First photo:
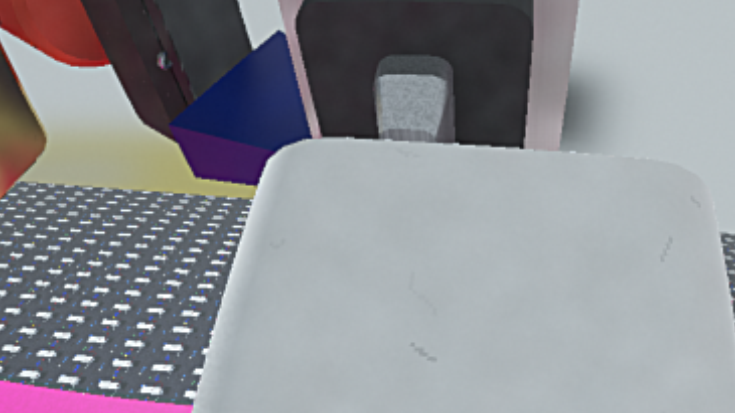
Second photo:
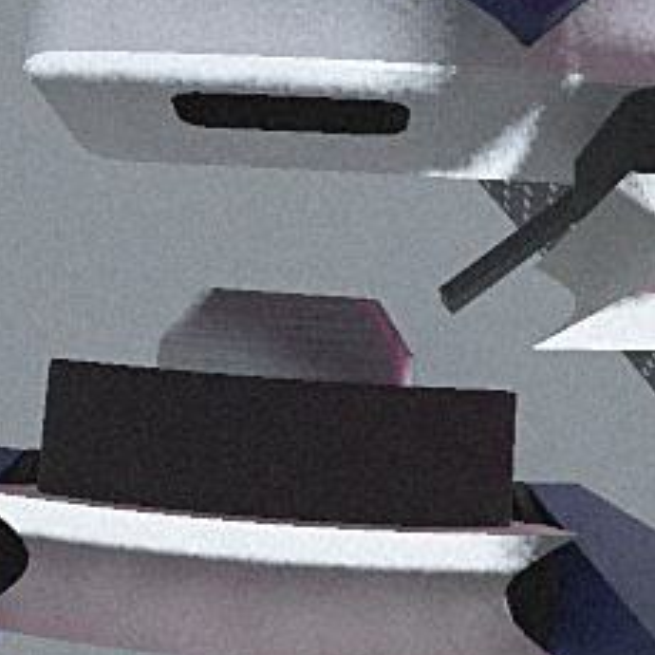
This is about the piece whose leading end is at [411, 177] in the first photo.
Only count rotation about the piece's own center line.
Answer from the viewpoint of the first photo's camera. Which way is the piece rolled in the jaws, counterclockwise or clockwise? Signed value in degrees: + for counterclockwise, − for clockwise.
-2
